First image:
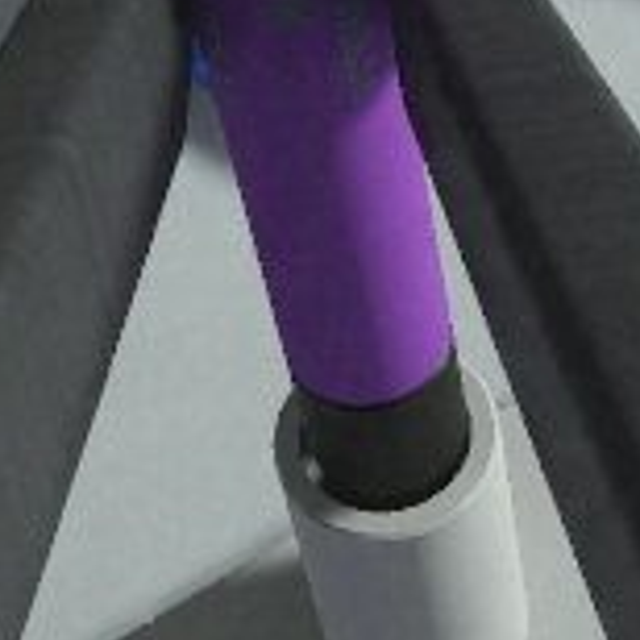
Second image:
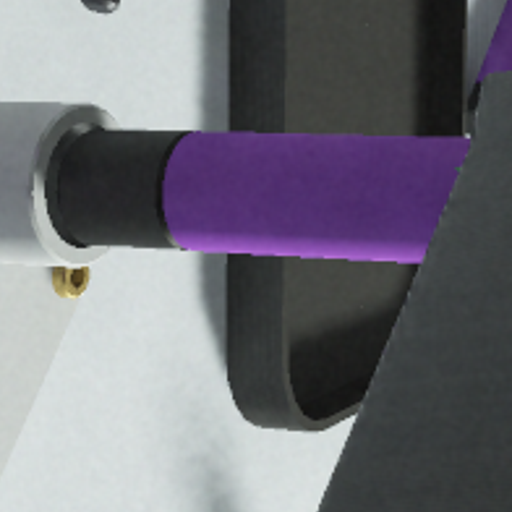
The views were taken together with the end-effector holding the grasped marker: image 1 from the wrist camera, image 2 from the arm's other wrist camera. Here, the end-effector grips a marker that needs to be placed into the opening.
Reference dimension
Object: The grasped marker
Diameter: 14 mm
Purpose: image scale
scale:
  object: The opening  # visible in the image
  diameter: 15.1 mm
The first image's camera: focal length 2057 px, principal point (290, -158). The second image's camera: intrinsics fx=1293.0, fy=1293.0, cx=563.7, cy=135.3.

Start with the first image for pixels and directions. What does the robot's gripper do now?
It's lined up and straight, so slide it straight in.
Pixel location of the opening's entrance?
(385, 433)
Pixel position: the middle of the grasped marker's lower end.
(388, 428)
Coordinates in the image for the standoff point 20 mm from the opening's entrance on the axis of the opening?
(355, 295)
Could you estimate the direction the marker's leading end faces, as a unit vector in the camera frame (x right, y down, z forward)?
[0.15, 0.74, 0.66]
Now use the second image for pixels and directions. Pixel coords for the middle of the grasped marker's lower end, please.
(89, 186)
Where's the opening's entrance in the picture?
(86, 185)
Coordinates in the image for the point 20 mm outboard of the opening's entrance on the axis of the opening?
(234, 191)
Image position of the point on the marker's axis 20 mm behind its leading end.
(237, 192)
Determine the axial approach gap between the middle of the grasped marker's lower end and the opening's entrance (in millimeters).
0
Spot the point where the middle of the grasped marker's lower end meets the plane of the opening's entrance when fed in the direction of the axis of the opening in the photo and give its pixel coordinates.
(88, 186)
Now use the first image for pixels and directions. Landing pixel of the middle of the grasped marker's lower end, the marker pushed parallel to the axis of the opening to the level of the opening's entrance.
(388, 430)
